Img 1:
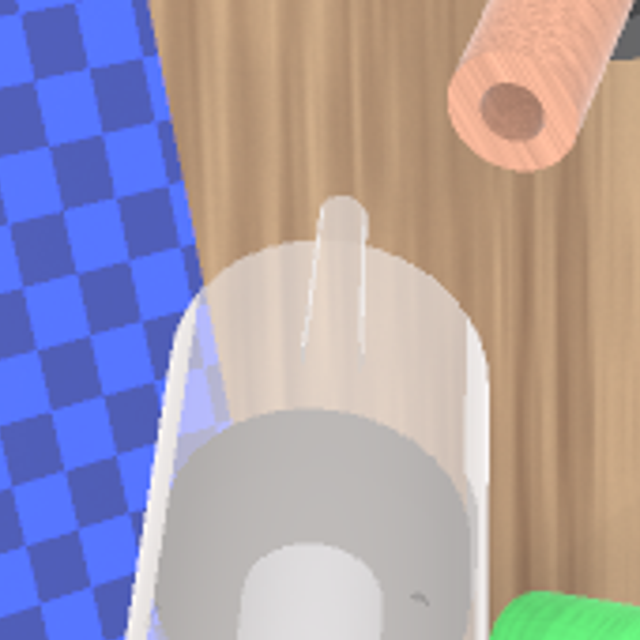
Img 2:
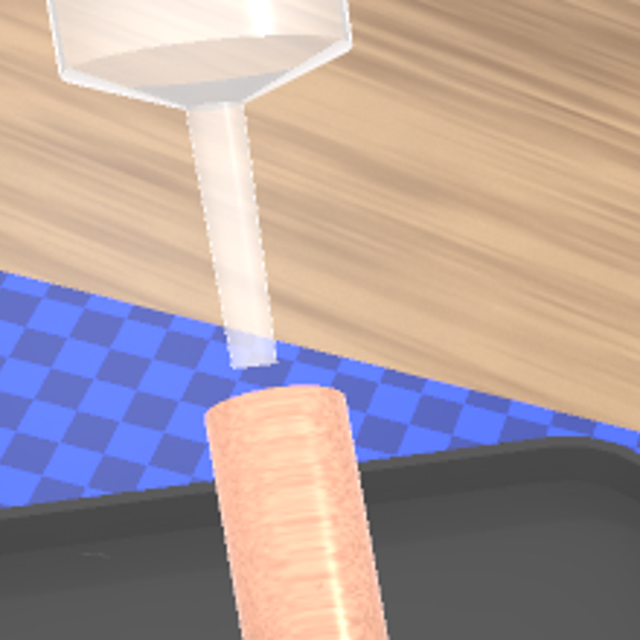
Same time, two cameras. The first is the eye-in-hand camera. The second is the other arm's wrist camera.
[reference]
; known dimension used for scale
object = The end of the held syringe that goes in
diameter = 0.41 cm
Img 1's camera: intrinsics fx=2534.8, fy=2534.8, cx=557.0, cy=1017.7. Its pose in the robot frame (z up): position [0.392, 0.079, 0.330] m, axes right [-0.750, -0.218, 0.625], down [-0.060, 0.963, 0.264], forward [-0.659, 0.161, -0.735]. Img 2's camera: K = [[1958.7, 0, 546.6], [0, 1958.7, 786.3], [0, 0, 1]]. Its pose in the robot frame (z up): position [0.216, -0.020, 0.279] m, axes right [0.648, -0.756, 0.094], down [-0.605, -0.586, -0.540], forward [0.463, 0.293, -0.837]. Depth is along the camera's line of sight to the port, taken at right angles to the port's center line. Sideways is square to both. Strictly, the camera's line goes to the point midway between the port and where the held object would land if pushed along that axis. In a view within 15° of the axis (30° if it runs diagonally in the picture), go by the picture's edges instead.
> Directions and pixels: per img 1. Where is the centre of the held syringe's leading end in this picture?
[343, 216]
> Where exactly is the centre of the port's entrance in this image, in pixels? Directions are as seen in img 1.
[512, 112]
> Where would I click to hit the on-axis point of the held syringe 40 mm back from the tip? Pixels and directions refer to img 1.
[316, 556]
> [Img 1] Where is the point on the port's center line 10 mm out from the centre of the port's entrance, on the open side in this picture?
[472, 200]
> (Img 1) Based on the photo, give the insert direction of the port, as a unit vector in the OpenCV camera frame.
[0.26, -0.79, 0.55]
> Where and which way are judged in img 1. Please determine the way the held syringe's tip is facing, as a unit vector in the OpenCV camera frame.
[-0.02, -0.73, 0.68]
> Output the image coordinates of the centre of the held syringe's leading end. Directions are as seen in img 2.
[254, 366]
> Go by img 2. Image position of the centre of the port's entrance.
[275, 408]
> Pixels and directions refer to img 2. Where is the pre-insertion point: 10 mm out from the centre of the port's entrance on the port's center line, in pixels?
[250, 266]
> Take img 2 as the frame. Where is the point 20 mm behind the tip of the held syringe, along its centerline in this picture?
[210, 82]
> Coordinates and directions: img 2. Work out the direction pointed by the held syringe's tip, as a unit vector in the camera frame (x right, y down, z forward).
[0.12, 0.96, 0.24]
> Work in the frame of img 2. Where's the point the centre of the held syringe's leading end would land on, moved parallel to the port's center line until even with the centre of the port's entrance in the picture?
[270, 456]
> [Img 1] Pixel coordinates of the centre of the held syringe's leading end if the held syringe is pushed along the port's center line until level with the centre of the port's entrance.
[372, 158]
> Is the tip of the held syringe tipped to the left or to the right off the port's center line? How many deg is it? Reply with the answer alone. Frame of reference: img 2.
Left, 1°
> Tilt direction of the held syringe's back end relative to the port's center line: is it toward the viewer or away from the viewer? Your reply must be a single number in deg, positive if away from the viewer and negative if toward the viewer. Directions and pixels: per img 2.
-18
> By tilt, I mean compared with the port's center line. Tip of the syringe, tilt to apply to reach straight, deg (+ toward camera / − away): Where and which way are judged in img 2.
18°
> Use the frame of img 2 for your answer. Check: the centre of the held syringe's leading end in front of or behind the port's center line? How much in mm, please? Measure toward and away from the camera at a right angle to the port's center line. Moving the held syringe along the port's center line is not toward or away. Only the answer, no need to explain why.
Behind, 12.1 mm
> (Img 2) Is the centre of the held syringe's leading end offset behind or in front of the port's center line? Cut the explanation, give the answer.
Behind
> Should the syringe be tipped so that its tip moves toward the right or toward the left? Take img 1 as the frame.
Its tip should move toward the right.
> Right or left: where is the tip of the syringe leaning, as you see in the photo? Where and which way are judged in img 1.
left
